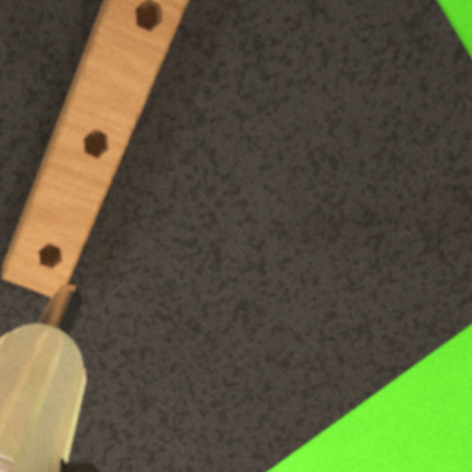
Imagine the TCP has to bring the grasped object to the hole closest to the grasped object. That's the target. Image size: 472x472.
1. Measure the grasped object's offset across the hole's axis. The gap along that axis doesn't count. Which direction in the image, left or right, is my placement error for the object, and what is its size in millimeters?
Right, 1.6 mm
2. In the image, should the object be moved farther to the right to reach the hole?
No
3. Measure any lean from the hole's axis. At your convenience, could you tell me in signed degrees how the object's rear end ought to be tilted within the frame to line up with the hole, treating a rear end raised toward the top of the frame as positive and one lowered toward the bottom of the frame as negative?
-3°
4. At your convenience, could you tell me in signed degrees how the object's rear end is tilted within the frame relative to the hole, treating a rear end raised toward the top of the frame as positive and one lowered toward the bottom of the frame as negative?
+3°
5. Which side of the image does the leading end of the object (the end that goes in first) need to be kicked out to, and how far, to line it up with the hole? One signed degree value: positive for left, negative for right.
10°
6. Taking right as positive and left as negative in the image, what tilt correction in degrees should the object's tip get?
-10°
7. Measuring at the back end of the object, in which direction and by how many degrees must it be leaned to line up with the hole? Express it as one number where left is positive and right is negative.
-10°
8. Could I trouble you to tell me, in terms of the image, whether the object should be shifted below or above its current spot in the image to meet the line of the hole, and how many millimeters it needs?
Below, 4.5 mm
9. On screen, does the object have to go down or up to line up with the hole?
Down
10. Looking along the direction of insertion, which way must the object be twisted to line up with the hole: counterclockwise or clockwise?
clockwise
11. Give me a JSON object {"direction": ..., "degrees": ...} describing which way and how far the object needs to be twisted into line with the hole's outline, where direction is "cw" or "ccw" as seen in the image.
{"direction": "cw", "degrees": 20}
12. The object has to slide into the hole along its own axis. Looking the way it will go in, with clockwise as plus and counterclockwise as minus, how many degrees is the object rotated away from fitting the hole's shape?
-20°
